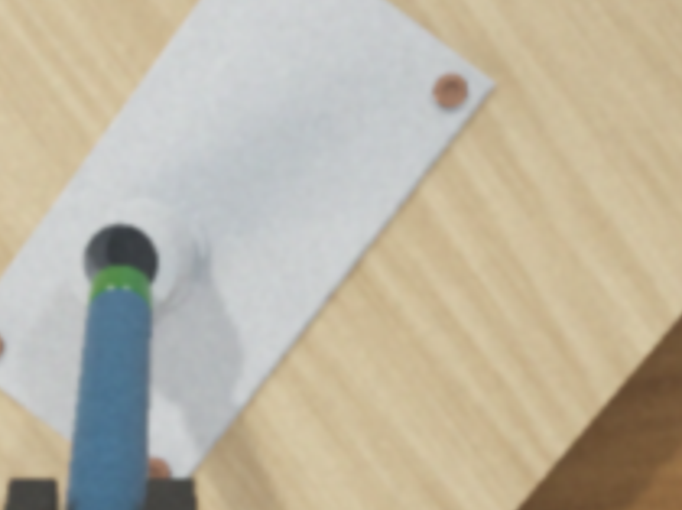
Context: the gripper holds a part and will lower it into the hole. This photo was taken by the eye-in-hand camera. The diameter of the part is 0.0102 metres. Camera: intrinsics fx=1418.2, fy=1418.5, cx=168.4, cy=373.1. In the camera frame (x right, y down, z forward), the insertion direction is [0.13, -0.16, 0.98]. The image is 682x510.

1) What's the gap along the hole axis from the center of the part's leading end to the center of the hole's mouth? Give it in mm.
Unclear when looking along the axis: probably 1 to 25 mm. A side view would help.
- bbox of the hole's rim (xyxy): [82, 223, 159, 300]
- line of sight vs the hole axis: 10°
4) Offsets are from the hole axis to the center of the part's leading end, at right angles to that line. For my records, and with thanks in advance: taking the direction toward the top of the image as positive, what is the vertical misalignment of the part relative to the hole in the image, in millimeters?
-4.4 mm
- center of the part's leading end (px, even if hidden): (120, 292)
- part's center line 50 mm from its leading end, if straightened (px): (55, 334)
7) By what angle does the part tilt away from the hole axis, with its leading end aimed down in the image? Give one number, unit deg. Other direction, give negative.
-20
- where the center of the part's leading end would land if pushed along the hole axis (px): (125, 289)
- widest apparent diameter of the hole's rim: 78 px
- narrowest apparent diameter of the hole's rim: 76 px
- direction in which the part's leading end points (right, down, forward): [0.00, -0.49, 0.87]
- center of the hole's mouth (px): (120, 262)
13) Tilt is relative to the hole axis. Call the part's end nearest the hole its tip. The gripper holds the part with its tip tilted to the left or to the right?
The tip is tilted to the left.
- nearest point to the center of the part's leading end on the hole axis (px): (116, 264)
